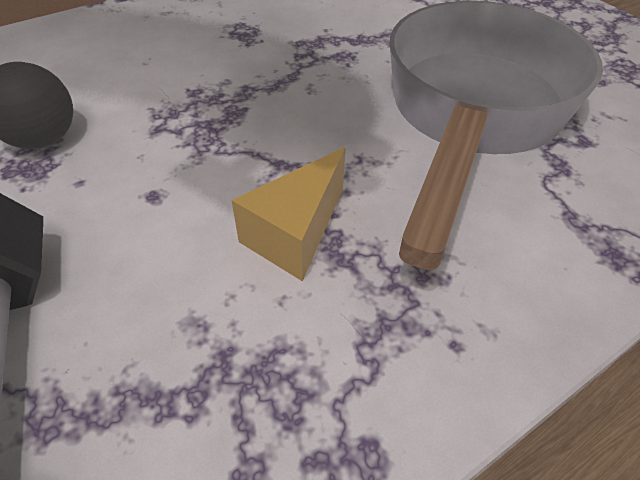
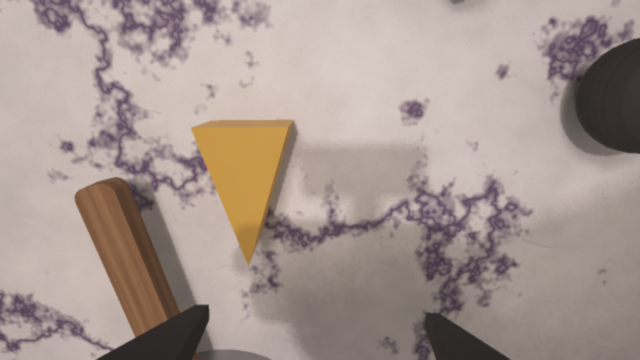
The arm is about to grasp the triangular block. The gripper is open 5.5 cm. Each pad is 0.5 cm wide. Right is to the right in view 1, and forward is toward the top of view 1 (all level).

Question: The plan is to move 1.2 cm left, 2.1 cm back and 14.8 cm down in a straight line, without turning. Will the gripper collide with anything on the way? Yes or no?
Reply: Yes
